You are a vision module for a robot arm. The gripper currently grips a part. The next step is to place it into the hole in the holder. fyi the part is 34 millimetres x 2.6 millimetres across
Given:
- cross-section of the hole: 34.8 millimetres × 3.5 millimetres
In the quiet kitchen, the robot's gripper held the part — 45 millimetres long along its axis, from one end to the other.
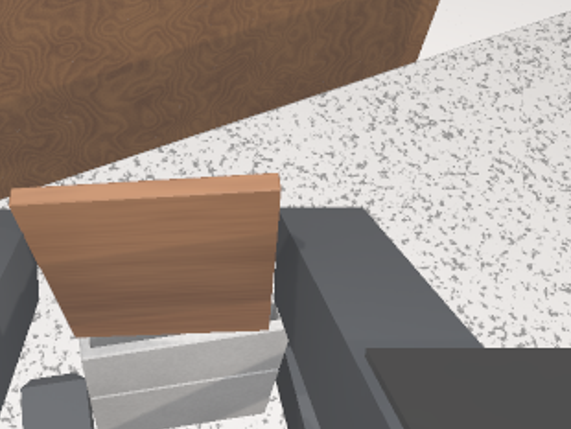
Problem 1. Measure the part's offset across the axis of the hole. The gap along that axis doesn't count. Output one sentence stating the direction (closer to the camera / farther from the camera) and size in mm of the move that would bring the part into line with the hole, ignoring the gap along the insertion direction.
Move it 2.2 mm farther from the camera.

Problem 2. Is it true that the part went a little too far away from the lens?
No

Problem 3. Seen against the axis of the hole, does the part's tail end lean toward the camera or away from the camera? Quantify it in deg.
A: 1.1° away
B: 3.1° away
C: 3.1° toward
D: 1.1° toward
C

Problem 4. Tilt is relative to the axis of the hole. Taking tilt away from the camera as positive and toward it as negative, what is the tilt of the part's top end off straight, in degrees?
-3.1°

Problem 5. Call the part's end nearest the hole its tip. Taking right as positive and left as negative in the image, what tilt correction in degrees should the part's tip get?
-4.8°

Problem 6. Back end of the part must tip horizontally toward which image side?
Right

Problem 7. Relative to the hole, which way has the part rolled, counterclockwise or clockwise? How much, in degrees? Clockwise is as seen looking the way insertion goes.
clockwise, 8.9°

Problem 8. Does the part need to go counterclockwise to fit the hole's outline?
Yes

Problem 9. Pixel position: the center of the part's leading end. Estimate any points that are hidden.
(170, 327)

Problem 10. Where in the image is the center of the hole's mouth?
(184, 324)

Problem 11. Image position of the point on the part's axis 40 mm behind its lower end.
(146, 209)

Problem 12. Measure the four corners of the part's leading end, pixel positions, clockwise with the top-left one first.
(76, 324), (267, 316), (268, 331), (75, 338)

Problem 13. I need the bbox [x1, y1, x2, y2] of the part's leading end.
[75, 316, 268, 338]

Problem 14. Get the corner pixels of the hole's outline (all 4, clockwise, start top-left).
(88, 330), (274, 302), (279, 319), (90, 348)

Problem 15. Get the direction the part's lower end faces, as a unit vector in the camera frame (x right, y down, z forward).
[0.12, 0.60, 0.79]

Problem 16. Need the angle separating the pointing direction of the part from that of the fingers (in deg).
51.4°

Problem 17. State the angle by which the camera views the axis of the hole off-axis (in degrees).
24.9°

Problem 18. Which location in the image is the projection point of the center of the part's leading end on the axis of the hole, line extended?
(184, 316)

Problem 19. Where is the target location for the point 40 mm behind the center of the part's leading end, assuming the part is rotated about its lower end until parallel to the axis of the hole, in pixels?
(172, 196)

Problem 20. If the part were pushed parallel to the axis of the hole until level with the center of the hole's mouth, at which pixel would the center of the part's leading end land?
(170, 335)
